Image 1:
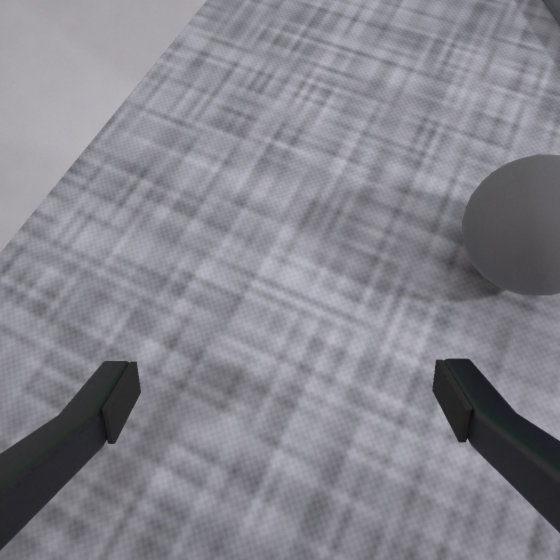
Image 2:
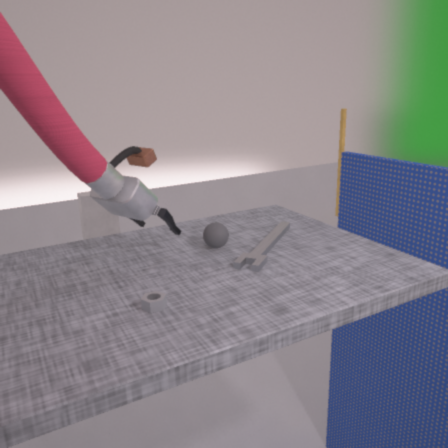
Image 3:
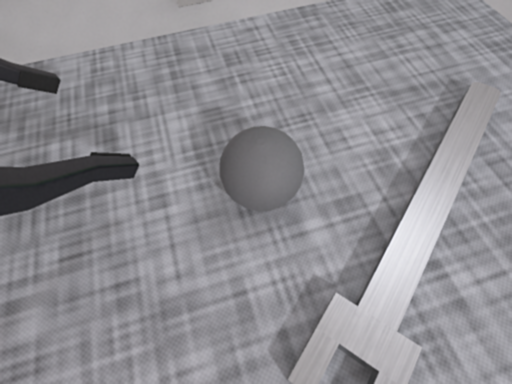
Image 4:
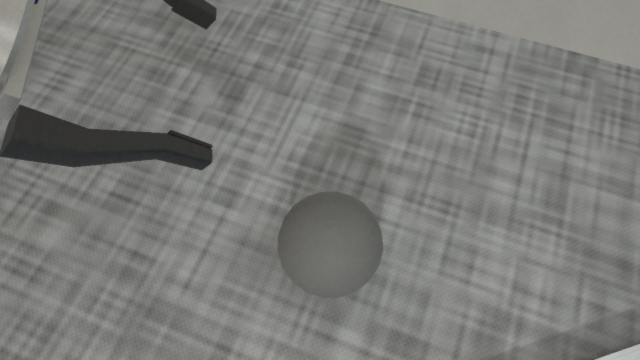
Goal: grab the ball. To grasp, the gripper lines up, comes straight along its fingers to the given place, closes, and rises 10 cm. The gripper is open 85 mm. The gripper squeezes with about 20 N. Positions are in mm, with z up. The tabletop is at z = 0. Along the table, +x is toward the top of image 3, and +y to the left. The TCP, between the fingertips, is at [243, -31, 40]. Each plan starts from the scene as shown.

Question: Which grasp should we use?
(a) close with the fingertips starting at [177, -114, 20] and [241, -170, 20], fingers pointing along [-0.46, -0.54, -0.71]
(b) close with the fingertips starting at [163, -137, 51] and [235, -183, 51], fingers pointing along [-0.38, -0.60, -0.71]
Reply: (a)

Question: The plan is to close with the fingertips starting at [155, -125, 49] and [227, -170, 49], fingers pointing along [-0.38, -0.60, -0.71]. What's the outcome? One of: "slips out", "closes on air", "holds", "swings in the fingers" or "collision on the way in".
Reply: closes on air

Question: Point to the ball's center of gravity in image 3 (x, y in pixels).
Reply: [261, 169]
